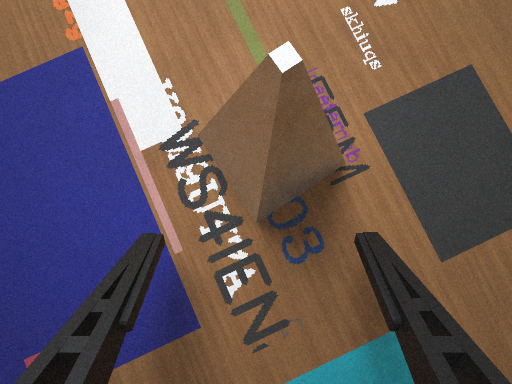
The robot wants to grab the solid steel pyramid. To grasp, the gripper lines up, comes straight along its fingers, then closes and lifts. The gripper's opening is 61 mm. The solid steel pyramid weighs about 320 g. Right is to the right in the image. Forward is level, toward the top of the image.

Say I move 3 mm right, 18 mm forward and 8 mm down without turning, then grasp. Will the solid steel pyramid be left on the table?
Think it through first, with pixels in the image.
Open fingertips: (183, 184) and (355, 183)
Their height above the table: 9 mm
Way in: clear.
The fingers overlap it by 12 mm from their tips.
They meet a corner or a slope.
That's too steep for friction to hold.
Answer: Yes.

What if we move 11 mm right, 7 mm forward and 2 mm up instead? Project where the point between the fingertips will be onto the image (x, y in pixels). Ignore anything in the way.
(295, 216)

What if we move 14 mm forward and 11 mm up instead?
(259, 189)

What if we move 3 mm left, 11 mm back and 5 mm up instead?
(250, 273)

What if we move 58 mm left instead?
(81, 237)
